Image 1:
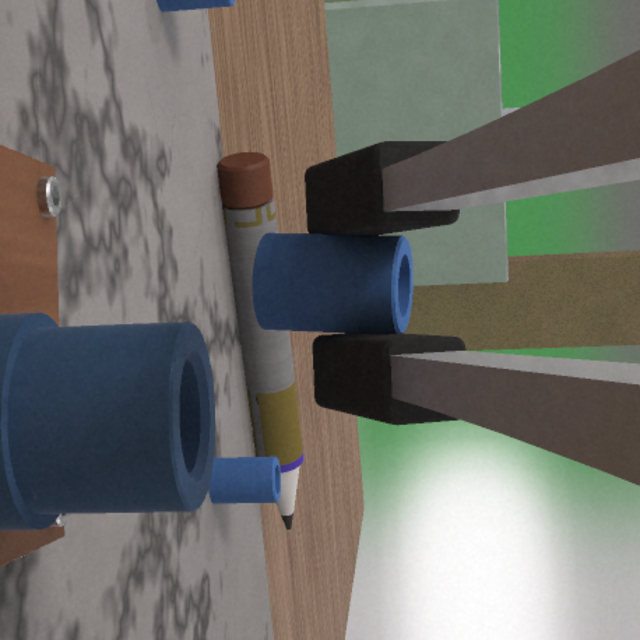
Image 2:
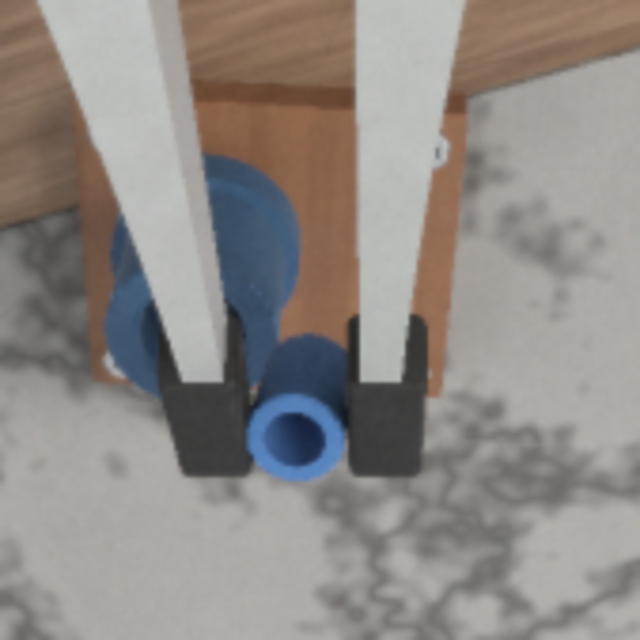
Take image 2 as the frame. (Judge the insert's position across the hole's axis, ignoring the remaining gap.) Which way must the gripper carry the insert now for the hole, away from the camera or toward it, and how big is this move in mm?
Away from the camera, 3 mm.
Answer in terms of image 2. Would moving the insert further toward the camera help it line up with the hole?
No
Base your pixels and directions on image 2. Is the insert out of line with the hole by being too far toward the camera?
Yes
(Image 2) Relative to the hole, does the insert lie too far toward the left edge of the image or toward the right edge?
It lies too far toward the right edge.
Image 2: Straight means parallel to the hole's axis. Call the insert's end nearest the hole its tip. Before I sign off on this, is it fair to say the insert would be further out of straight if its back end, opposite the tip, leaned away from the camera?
No
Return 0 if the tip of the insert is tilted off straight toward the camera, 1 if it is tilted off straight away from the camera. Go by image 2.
1
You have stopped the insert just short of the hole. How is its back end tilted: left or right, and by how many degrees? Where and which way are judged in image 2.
Left, 5°
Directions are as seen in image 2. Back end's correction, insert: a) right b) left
a
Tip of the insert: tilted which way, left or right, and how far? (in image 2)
5° to the right
